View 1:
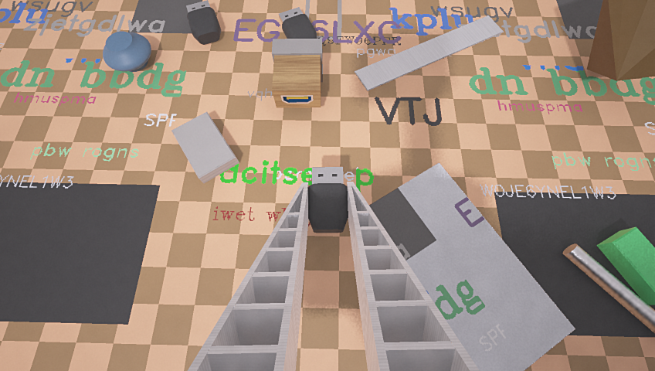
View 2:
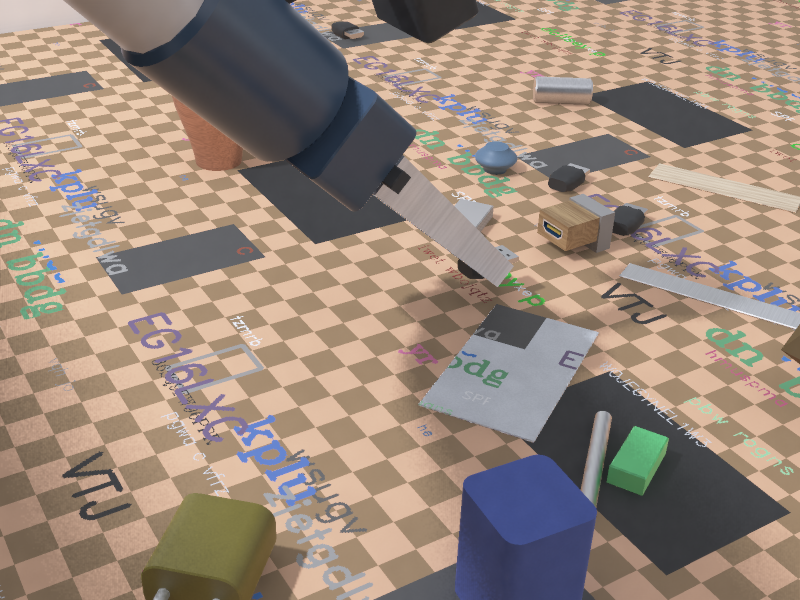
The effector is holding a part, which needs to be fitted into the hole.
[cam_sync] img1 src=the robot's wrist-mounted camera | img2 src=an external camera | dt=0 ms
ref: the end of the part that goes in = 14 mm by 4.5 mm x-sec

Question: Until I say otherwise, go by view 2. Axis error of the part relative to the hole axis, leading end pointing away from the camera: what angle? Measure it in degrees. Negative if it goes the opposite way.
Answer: 0
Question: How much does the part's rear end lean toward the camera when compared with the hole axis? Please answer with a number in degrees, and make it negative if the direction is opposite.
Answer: 0
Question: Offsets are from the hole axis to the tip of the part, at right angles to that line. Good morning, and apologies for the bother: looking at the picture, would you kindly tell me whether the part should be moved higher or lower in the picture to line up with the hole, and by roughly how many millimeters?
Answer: Higher, by 5.6 mm
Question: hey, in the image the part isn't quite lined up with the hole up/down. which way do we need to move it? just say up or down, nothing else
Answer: up
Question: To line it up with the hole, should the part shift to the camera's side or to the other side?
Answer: the other side
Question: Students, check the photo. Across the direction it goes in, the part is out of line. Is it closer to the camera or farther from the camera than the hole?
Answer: Closer
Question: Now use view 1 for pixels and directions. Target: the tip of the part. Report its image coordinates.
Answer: (327, 168)
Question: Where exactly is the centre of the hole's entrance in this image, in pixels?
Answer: (297, 99)
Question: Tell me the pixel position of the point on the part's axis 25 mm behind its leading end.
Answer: (328, 221)
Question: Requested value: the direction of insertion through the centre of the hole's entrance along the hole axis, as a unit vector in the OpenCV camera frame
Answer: [-0.01, -0.94, 0.35]
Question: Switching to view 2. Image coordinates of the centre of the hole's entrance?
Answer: (552, 230)
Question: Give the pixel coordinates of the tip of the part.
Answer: (510, 254)
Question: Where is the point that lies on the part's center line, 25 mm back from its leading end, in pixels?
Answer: (471, 266)
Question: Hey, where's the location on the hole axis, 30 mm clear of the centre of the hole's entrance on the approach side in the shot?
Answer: (509, 243)
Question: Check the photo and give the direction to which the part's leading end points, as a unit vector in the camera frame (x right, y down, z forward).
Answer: [0.84, -0.27, 0.47]
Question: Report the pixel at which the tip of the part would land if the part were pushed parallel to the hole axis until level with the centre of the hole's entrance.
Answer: (571, 234)
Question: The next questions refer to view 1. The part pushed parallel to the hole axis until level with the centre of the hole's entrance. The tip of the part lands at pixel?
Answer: (326, 93)
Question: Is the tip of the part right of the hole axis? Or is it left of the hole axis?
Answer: Right
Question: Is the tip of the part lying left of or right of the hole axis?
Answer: Right
